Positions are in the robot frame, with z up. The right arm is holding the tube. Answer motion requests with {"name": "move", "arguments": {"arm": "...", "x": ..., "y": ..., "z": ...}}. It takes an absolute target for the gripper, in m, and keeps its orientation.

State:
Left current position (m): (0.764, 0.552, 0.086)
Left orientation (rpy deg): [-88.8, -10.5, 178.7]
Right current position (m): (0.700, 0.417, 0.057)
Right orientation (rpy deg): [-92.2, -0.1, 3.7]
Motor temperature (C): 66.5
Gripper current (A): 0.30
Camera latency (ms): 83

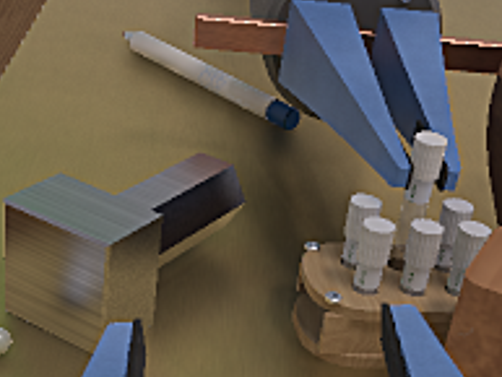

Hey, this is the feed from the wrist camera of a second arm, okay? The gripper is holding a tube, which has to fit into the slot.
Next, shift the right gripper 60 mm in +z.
{"name": "move", "arguments": {"arm": "right", "x": 0.700, "y": 0.417, "z": 0.117}}
